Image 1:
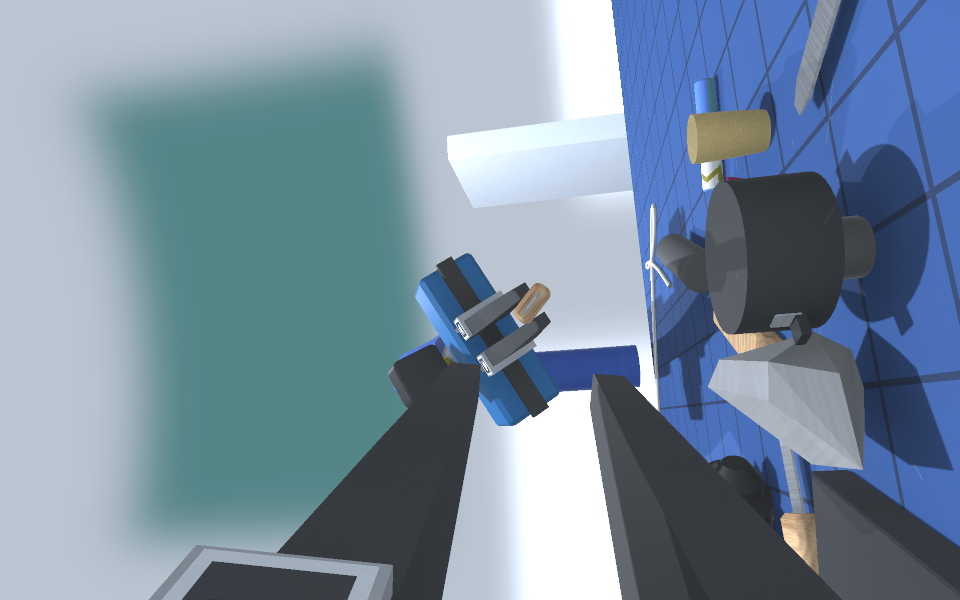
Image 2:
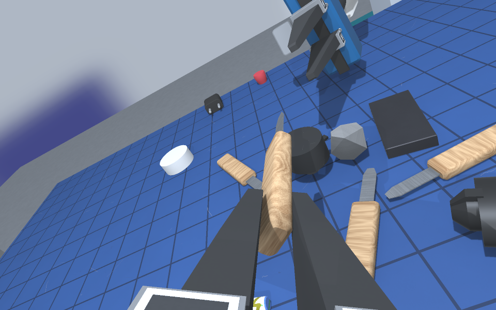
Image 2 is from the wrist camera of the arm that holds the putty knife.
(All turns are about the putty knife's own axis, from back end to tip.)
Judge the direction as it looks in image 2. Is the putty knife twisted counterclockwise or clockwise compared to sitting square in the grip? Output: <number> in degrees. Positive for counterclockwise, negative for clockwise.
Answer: -19
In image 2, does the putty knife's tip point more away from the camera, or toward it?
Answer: away
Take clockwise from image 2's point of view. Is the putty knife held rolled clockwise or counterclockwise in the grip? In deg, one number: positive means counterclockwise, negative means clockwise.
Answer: -19
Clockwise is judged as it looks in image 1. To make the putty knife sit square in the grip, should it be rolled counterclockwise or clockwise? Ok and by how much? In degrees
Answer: 19° clockwise
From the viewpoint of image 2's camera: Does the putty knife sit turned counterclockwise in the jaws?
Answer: no
